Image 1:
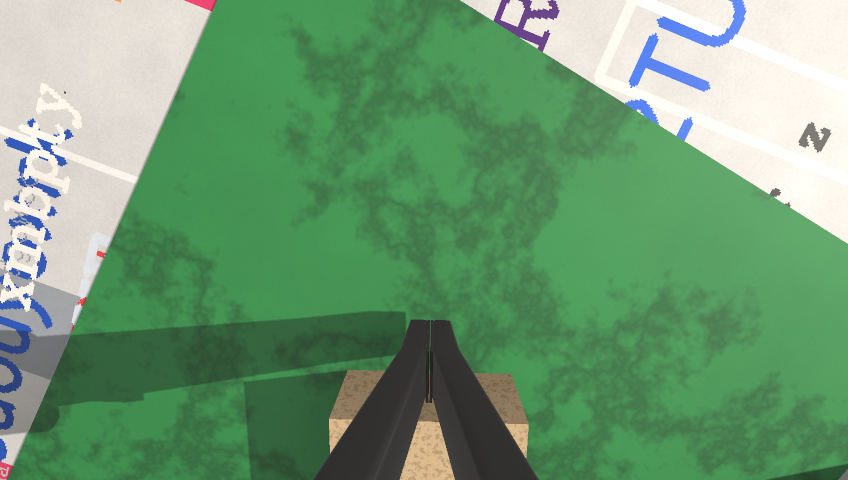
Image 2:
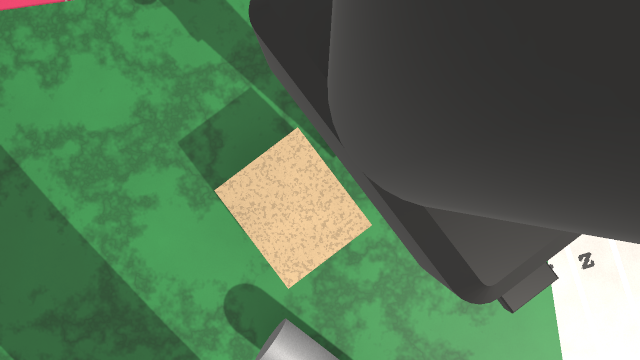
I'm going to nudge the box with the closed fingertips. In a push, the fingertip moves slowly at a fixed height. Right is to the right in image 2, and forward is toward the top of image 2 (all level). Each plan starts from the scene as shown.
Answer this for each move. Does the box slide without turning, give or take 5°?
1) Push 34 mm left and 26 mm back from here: Yes
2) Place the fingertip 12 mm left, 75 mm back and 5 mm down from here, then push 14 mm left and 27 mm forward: Yes
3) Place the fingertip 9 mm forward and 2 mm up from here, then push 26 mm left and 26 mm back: Yes
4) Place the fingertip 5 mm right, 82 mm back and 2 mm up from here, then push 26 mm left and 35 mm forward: Yes
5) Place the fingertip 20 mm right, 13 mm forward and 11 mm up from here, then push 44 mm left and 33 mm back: Yes
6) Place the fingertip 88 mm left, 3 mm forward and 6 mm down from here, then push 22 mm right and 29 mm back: No
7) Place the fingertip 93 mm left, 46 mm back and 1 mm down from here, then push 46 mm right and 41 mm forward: No
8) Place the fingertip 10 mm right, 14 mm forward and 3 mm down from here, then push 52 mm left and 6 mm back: No
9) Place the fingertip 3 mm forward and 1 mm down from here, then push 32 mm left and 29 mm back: Yes
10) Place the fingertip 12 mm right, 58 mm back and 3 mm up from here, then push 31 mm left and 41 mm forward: No
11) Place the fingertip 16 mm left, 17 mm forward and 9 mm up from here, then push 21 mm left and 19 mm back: No
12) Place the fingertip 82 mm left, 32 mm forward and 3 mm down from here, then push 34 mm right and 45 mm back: Yes
